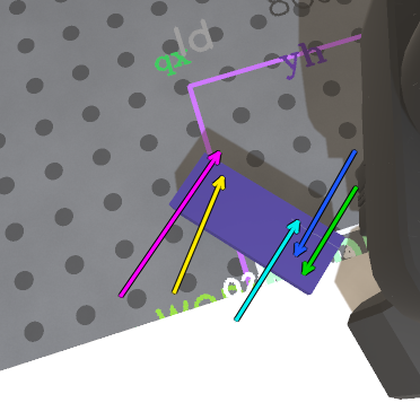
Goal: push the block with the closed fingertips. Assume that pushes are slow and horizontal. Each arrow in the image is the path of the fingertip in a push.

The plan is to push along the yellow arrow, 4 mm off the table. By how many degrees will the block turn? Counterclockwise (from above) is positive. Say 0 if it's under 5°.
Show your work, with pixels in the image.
The push goes from [174, 292] to [222, 178].
In the image, it goes mostly up.
The center of mass is at [257, 225].
The push's line passes left of the center of mass.
Pushing up, left of the center of mass, turns it clockwise.
Answer: -47
